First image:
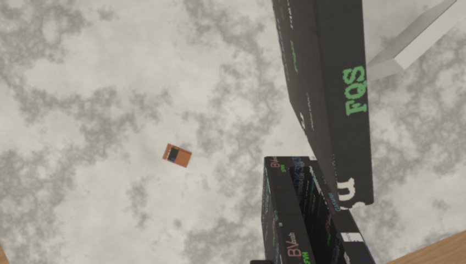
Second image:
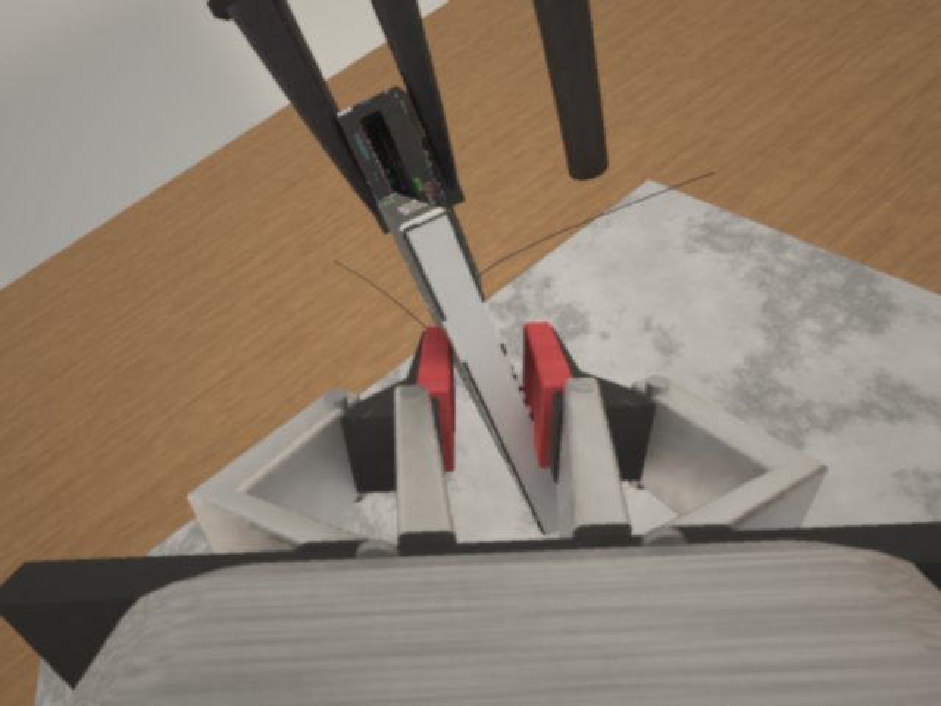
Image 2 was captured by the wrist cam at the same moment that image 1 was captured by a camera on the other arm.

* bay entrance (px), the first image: [323, 236]
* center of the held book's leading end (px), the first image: [319, 136]
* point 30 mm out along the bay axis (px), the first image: [336, 164]
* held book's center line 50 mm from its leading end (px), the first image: [301, 12]
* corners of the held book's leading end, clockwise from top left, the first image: [290, 101], [307, 97], [374, 204], [341, 210]
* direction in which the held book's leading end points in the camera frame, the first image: [0.24, 0.87, 0.44]
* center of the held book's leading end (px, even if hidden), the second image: [428, 287]
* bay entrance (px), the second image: [411, 210]
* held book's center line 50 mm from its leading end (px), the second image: [447, 316]
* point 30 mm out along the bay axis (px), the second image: [404, 221]
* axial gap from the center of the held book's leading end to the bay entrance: 22 mm
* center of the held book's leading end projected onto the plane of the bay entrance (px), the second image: [432, 274]
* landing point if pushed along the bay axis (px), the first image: [312, 181]
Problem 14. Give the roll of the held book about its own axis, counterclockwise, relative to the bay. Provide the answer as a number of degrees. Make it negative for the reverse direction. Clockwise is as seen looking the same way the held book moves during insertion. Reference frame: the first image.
0
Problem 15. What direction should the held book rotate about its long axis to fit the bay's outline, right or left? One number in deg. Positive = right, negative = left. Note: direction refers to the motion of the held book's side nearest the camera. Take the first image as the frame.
0
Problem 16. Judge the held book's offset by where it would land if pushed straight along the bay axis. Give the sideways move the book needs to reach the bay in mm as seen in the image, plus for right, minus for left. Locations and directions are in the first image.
+7 mm
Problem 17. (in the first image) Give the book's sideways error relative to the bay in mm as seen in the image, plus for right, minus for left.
-7 mm
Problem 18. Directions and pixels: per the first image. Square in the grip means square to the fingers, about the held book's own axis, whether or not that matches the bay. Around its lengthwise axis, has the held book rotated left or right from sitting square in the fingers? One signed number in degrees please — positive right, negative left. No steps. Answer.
20
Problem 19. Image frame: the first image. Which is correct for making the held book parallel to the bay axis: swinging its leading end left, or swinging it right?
left
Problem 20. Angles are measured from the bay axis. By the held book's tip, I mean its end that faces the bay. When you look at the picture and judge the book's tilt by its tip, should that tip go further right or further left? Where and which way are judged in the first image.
The tip should go further left.
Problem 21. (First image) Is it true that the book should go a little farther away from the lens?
No
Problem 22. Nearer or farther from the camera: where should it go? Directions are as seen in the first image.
nearer
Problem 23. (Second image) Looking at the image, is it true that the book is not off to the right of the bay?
No
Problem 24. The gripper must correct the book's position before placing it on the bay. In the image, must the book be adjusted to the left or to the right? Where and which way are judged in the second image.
To the left
